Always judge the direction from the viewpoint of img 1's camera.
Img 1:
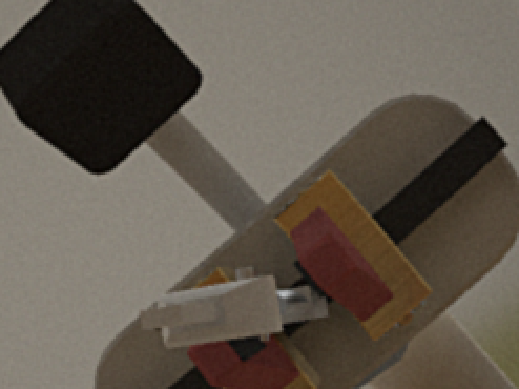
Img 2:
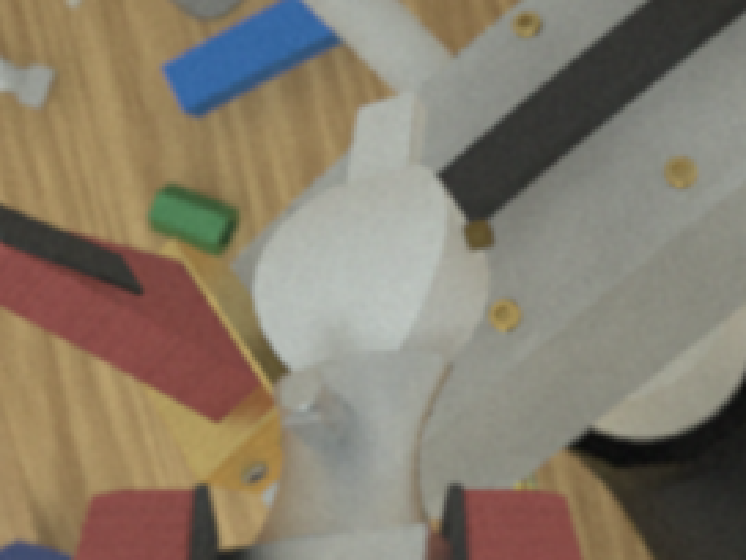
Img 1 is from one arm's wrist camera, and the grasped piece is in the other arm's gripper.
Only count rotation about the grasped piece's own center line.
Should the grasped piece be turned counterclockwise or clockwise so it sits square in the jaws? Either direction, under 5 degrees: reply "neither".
counterclockwise

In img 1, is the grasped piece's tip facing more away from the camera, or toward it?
toward
